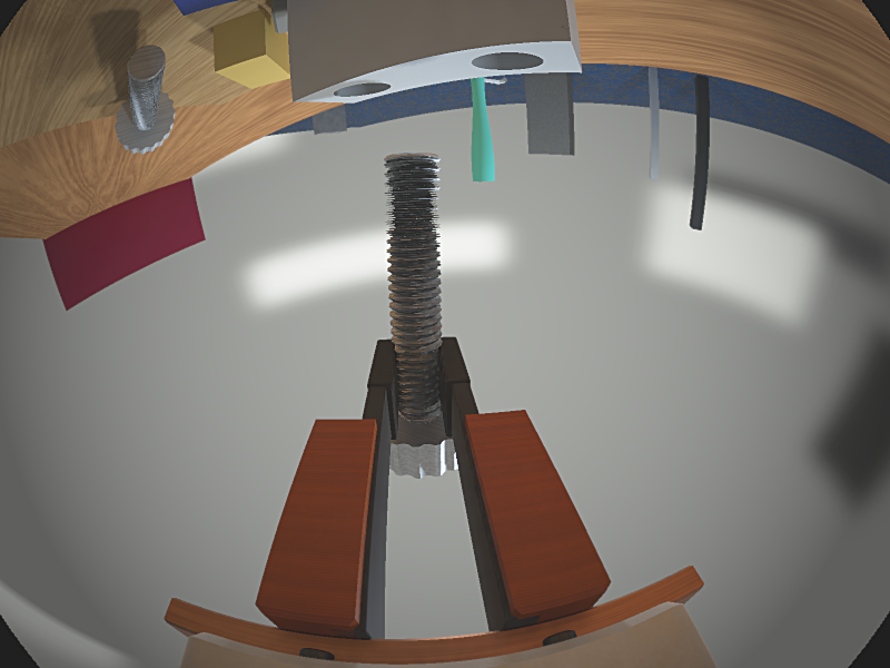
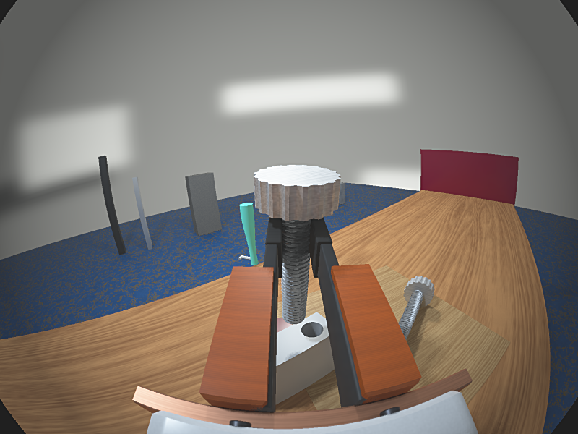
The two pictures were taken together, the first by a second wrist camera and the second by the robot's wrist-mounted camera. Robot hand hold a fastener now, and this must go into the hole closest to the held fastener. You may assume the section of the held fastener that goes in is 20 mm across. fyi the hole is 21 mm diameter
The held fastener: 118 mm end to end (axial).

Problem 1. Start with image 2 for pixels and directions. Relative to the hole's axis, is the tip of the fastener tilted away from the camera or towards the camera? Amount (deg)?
8.6° away

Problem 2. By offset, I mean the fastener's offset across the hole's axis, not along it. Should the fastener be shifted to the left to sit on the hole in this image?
No

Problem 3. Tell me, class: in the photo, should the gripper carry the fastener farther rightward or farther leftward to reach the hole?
It should carry it farther rightward.

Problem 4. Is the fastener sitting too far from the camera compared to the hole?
No

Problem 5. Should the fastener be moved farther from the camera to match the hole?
Yes

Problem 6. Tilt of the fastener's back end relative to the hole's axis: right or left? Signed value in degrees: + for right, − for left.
4.8
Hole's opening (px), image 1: [362, 90]
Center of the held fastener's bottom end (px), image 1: [411, 156]
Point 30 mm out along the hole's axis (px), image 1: [370, 166]
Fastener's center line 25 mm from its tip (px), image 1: [413, 226]
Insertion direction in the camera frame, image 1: [-0.07, -0.87, -0.49]
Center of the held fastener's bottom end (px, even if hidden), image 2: [293, 315]
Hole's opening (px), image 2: [312, 329]
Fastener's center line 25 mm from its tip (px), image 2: [294, 296]
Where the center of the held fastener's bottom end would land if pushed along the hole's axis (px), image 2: [295, 337]
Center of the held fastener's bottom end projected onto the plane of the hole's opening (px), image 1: [405, 79]

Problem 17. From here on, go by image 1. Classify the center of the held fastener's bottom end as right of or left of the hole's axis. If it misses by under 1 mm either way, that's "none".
Right

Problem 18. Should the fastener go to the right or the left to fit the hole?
It should go to the left.

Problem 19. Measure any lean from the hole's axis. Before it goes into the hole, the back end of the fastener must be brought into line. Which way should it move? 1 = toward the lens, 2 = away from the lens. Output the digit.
2

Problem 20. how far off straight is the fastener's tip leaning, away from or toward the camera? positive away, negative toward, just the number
+8.5°

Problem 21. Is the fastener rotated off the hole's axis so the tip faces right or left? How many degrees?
5.1° right

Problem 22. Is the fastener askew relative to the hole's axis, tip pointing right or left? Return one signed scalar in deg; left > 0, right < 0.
-5.1

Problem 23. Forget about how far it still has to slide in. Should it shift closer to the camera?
No

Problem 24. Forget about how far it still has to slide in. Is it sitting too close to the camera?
Yes
